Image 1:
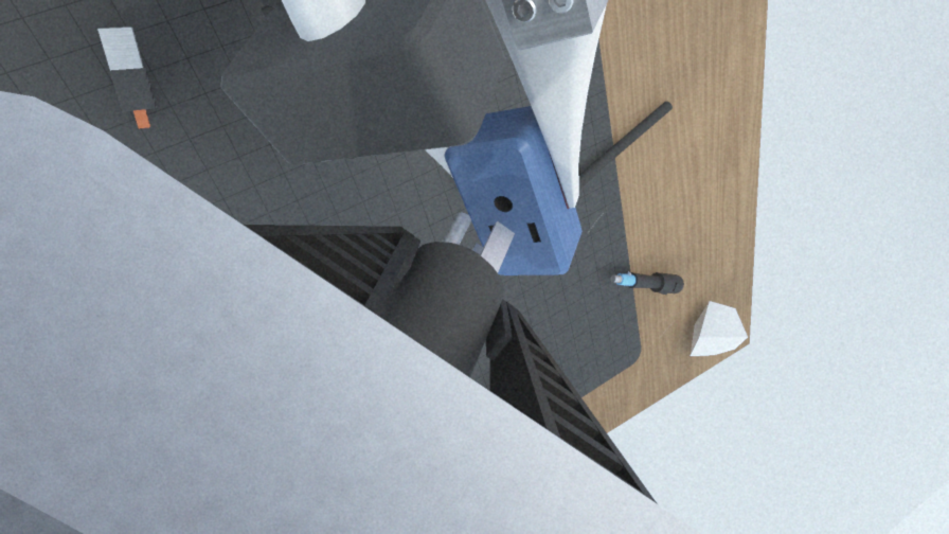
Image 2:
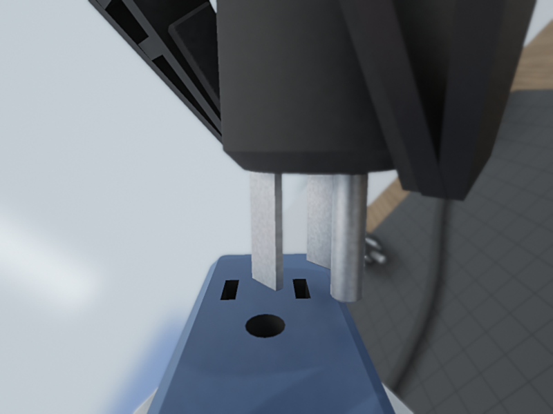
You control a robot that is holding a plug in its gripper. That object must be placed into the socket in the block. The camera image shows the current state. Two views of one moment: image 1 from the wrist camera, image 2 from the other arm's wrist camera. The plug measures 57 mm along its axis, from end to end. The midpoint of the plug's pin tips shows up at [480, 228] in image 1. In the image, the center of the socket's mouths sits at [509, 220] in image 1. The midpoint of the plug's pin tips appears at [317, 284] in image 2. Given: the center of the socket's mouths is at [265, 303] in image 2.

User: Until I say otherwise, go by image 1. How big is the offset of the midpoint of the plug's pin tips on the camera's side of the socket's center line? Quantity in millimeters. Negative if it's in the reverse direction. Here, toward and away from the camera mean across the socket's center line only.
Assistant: -6
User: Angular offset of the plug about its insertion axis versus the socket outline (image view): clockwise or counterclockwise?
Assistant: counterclockwise
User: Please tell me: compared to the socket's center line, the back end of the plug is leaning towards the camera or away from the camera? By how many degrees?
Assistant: 1 deg away
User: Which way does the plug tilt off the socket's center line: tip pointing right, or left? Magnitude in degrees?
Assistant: 2 deg left
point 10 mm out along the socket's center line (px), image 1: [498, 241]
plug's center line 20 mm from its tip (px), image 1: [456, 276]
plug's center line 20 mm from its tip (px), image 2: [319, 159]
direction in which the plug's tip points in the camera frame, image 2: [0.01, 0.98, 0.19]
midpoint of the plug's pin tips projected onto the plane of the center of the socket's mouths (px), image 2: [317, 302]
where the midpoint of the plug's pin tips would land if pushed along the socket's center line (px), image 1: [484, 222]
